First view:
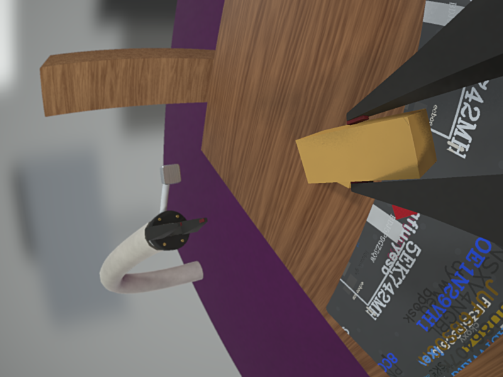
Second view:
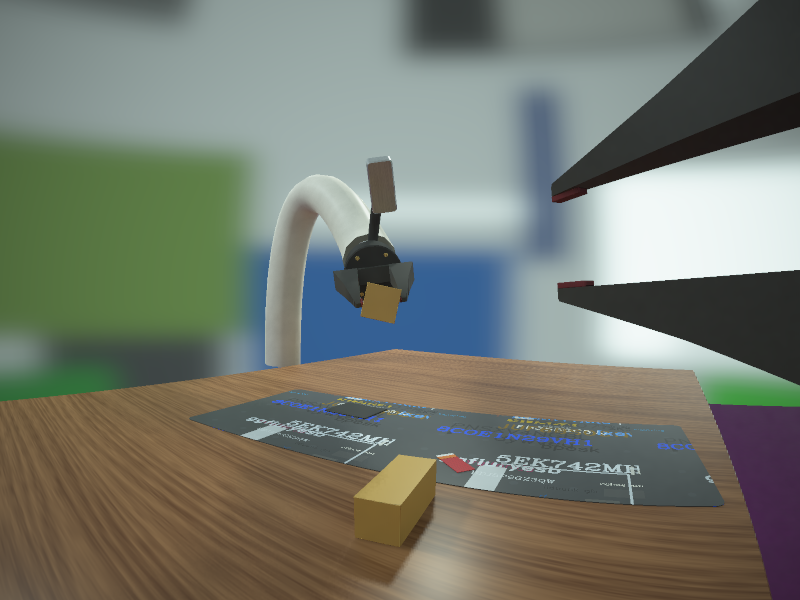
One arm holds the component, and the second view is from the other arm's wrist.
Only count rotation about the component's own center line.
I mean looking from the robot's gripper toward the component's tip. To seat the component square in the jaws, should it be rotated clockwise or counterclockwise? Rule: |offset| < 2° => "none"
clockwise
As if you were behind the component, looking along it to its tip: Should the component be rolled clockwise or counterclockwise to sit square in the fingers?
clockwise
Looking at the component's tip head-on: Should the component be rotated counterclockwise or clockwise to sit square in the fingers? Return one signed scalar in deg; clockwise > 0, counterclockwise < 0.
-20
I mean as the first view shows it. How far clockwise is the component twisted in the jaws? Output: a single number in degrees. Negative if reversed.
-20
